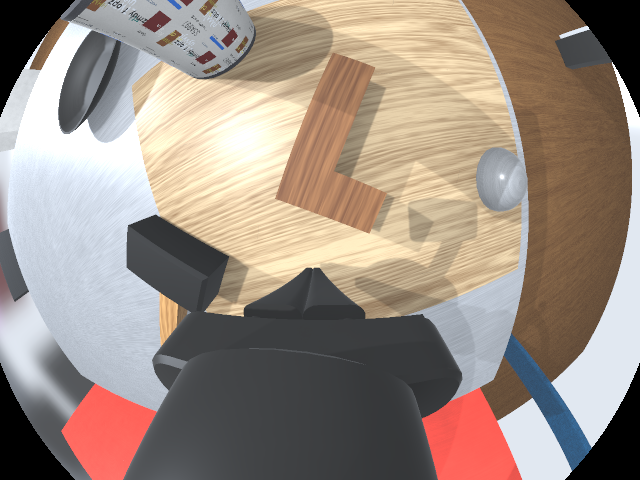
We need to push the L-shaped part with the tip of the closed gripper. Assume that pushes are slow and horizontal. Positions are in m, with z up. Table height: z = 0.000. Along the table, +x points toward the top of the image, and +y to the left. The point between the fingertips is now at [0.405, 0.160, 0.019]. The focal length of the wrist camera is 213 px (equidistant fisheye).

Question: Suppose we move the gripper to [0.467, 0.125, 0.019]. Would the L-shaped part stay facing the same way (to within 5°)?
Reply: No
